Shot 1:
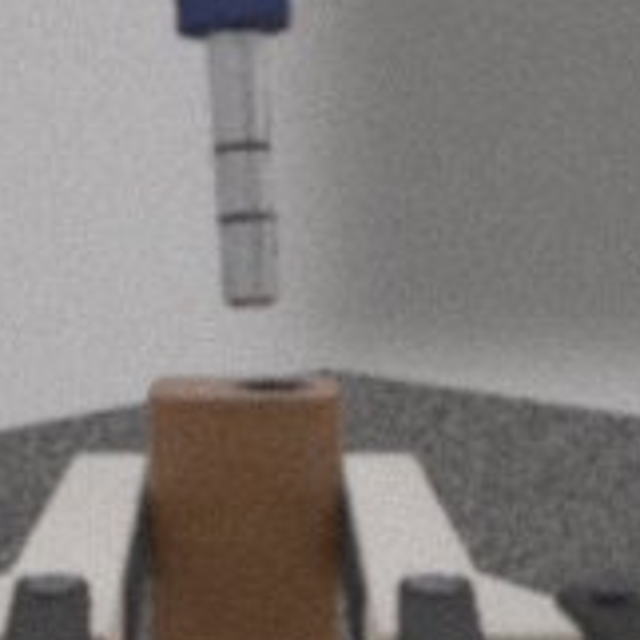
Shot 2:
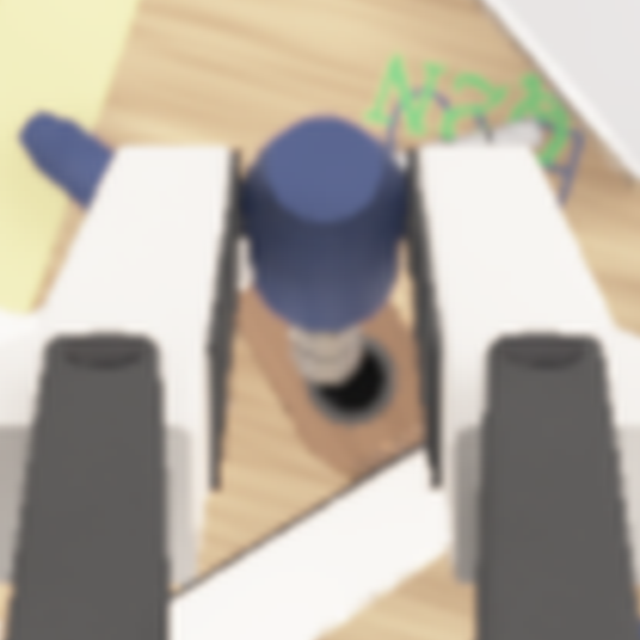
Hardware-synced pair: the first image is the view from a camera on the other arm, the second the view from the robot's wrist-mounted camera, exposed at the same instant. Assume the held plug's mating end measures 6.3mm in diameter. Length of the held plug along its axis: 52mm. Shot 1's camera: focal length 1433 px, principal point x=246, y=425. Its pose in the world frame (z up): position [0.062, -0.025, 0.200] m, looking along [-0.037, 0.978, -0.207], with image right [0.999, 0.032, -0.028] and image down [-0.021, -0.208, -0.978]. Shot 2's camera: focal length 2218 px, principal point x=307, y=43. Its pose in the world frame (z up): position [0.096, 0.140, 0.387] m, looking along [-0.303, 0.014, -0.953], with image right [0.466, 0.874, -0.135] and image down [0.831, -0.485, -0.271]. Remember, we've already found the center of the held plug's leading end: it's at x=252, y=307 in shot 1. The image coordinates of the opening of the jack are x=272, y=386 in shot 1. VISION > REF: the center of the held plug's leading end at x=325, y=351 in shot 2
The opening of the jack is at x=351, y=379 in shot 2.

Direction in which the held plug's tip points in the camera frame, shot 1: [0.07, 1.00, 0.04]
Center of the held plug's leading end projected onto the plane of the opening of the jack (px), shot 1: x=252, y=386
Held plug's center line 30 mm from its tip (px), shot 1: x=234, y=29
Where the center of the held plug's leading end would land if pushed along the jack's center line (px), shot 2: x=335, y=361
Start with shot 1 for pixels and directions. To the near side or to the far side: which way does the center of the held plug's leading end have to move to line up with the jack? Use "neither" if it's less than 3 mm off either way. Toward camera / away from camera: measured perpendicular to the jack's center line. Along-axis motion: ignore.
neither
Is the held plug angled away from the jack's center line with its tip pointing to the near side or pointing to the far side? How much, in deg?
Near side, 9.2 deg
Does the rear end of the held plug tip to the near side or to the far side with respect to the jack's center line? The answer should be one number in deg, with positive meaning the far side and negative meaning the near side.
9.2
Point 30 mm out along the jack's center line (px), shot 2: x=316, y=341
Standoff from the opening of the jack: 8.7 mm
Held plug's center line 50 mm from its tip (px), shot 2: x=324, y=177
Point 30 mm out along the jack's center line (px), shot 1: x=273, y=107
